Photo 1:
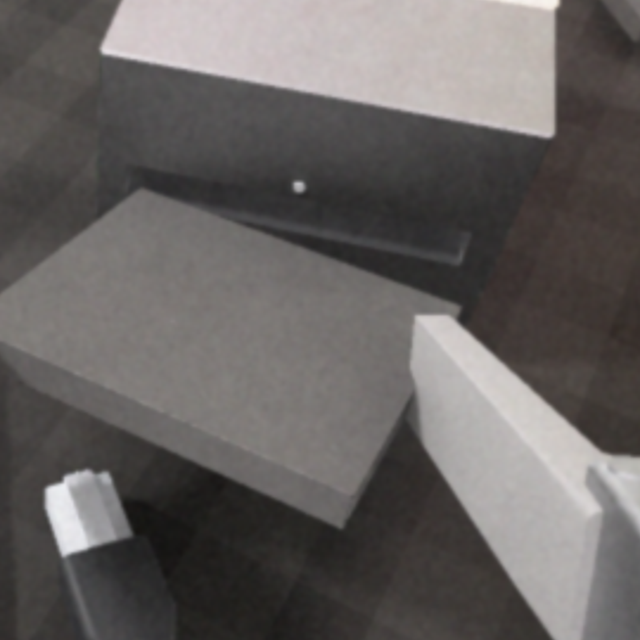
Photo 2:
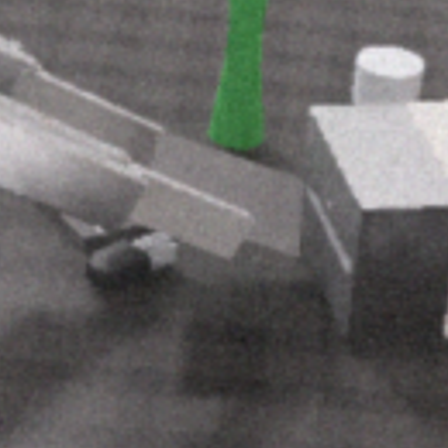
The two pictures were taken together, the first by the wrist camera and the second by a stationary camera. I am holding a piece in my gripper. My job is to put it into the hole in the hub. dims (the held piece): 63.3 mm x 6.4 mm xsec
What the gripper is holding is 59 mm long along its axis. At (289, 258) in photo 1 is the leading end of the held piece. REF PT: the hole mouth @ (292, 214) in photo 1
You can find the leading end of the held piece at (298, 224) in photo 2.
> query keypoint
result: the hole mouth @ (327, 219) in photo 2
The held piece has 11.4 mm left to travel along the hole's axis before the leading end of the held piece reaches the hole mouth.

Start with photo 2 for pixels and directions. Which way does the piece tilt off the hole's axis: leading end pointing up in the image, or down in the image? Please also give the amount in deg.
down, 21.1°
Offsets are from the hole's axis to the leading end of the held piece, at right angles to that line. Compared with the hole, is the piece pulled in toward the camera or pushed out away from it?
Pulled in
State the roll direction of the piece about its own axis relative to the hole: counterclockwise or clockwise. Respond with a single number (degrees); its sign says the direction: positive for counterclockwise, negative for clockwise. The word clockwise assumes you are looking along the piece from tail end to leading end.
0.8
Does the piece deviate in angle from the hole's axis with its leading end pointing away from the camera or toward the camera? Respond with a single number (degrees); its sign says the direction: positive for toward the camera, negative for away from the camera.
6.0
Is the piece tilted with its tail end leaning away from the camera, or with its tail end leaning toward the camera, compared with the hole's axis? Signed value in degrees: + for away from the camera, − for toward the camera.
6.0
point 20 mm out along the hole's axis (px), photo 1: (276, 288)
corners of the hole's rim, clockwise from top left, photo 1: (127, 163), (472, 233), (459, 265), (125, 197)
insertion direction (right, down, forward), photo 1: [0.24, -0.75, 0.61]
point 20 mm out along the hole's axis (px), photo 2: (275, 221)
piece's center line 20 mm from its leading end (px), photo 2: (248, 206)
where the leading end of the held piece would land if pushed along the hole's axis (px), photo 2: (327, 222)
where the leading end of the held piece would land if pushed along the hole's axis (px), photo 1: (298, 217)
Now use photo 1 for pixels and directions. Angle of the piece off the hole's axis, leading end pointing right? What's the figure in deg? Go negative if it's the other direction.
15.6
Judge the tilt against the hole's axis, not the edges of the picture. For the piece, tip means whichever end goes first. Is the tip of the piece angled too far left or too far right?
Too far right
